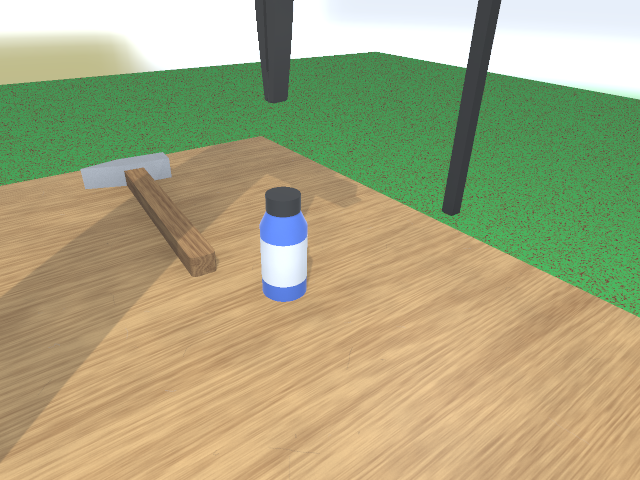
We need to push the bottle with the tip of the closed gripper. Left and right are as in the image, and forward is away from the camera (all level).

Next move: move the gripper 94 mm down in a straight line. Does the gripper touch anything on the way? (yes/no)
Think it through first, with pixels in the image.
Path of the gripper's tip: (276, 101) to (278, 216)
Height above the table: 159 mm to 64 mm
After 69 mm, a finger hits the bottle at (271, 189).
Answer: yes
